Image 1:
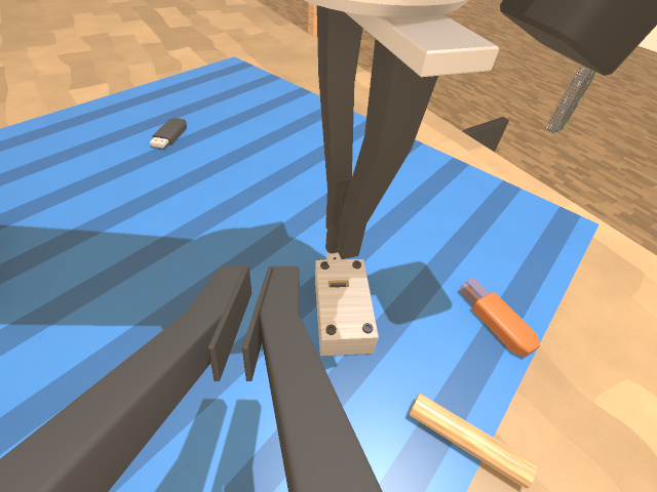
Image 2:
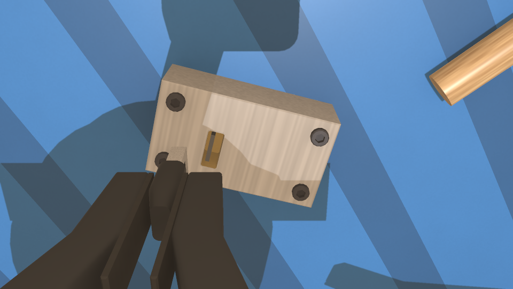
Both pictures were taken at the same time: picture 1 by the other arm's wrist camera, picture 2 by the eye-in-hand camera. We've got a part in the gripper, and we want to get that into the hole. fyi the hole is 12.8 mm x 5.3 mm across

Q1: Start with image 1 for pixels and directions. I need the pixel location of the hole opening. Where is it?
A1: (338, 283)
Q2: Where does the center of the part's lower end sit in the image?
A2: (336, 260)
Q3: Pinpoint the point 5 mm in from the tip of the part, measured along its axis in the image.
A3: (337, 255)
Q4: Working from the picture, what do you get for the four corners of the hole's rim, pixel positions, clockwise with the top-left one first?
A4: (328, 280), (348, 280), (349, 287), (328, 287)
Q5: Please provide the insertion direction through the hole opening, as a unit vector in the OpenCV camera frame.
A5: [-0.06, 0.67, 0.74]
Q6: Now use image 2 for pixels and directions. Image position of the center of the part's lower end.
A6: (180, 164)
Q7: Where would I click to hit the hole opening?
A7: (212, 150)
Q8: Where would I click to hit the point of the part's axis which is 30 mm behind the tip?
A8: (162, 220)
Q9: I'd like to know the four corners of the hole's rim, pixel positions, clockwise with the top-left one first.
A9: (208, 130), (224, 134), (216, 168), (200, 165)
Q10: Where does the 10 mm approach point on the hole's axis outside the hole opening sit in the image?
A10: (209, 163)
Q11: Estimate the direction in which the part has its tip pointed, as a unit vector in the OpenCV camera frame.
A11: [-0.01, -0.41, 0.91]
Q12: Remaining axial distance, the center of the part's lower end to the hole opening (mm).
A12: 12.2 mm
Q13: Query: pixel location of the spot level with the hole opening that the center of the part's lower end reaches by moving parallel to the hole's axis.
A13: (186, 147)
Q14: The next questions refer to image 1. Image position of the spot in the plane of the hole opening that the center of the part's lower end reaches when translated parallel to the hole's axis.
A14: (335, 273)
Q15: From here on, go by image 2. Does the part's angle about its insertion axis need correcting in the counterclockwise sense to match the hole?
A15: No.
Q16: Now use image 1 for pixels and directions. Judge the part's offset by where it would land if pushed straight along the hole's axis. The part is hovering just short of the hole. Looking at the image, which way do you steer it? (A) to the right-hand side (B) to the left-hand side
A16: A
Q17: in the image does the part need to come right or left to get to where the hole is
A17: right
